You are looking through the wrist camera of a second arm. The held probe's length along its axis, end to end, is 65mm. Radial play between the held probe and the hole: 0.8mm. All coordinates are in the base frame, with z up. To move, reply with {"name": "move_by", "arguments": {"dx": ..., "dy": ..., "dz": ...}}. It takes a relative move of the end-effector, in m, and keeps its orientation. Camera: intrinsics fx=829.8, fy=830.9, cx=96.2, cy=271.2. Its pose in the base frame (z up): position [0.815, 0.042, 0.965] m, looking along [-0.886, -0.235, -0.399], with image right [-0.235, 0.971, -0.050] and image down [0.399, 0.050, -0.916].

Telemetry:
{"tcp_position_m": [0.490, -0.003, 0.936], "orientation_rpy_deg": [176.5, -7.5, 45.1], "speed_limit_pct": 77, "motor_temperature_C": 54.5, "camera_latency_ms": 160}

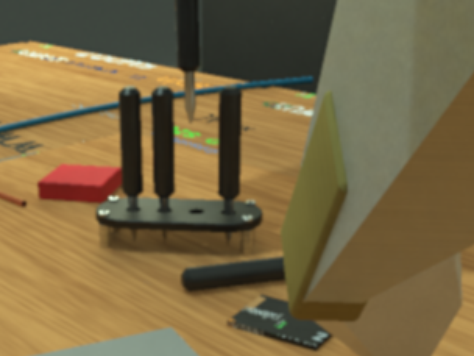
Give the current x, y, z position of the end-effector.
[0.490, -0.003, 0.936]
